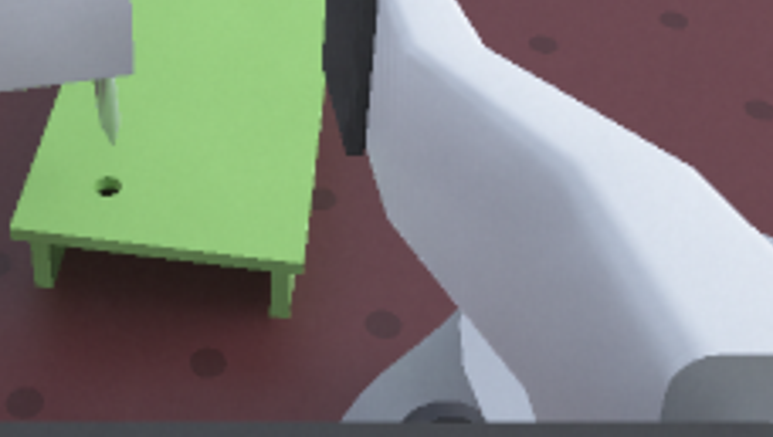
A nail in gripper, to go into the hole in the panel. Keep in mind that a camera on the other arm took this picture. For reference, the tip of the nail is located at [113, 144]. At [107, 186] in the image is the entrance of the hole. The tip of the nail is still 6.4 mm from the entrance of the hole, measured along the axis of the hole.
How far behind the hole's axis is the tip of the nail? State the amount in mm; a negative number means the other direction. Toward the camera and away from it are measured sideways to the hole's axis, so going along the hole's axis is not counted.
2.9

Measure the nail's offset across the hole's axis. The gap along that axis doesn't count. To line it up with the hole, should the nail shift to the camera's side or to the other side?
the camera's side

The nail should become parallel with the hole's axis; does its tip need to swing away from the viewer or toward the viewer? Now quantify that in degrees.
3 deg toward
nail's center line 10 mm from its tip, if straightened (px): [110, 97]
